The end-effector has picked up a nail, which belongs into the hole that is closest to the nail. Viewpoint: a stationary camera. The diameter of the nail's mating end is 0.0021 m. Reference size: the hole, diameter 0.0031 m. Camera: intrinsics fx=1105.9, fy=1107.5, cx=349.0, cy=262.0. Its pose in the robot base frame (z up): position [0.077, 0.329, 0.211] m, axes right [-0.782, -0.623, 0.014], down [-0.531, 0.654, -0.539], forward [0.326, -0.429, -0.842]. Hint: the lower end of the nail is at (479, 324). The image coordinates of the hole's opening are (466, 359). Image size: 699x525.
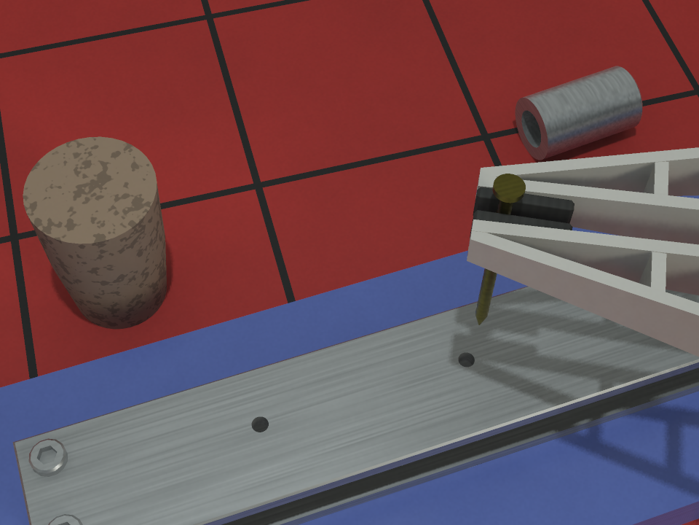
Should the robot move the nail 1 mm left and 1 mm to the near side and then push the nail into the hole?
No. That move goes the wrong way. Swing the nail's back end 3 degrees to the near side, pivoting on its tip. Shift the nail 1 mm left and 1 mm to the far side. Then slide it straight in.
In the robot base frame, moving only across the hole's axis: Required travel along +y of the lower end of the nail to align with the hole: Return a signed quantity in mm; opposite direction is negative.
-1
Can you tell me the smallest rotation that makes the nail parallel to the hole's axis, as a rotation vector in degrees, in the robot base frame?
[-3, -2, 0]
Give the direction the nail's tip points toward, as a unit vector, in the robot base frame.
[-0.03, 0.05, -1.00]
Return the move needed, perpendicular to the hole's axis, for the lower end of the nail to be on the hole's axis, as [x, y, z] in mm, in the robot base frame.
[1.2, -0.6, 0.0]
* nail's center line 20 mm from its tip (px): (494, 255)
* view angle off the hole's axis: 28 degrees
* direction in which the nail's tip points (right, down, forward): [-0.02, 0.59, 0.81]
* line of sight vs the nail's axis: 34 degrees
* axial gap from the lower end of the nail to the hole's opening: 15 mm
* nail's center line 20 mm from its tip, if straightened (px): (493, 261)
